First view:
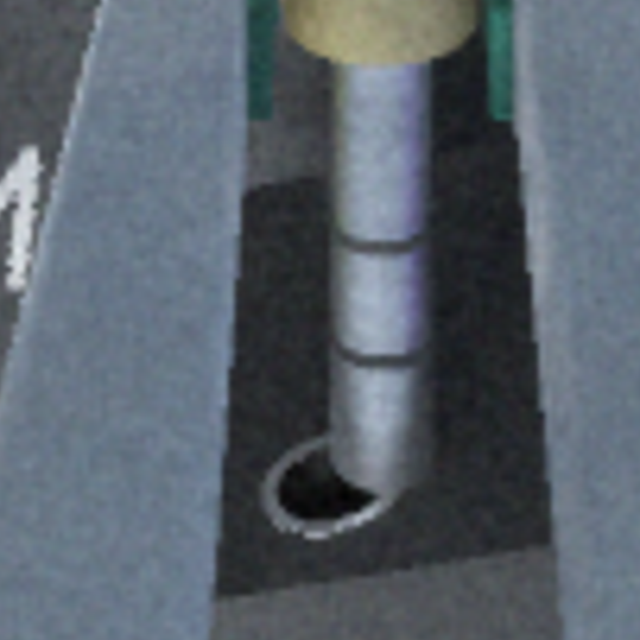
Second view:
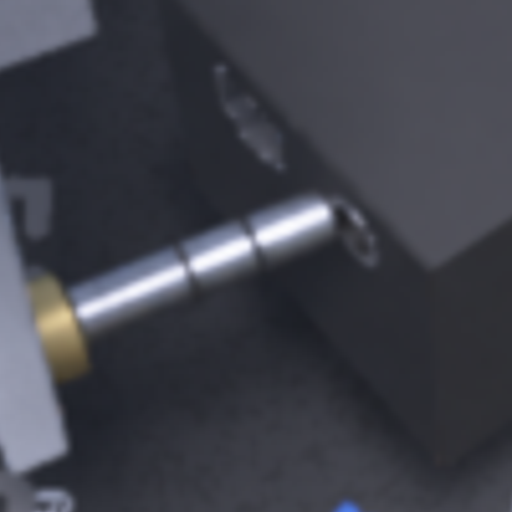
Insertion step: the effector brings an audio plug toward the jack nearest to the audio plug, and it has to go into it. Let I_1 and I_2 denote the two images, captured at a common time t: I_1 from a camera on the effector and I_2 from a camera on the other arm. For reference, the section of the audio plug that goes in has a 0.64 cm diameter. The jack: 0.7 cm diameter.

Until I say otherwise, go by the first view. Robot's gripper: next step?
Tilt the audio plug's rear end 10.5° left and 2.5° to the far side, pivoting on its tip. Move the audio plug 3.2 mm left and 0.8 mm to the far side. Then slide it straight in.
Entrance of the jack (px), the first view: (333, 482)
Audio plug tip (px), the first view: (385, 468)
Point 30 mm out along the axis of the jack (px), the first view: (229, 35)
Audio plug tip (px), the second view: (331, 213)
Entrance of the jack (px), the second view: (352, 230)
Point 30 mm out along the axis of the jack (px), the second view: (115, 381)
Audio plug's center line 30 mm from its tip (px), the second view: (69, 321)
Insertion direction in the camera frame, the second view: [0.76, -0.48, 0.44]
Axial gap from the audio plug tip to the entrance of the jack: 0.6 mm
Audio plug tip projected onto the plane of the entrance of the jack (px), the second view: (335, 210)
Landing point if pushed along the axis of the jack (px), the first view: (387, 476)

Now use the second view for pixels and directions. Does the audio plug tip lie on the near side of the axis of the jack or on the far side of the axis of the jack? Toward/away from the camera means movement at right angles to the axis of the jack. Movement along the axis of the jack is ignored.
Far side

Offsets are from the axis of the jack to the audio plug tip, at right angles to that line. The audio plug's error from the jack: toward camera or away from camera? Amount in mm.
Away from camera, 1.5 mm.
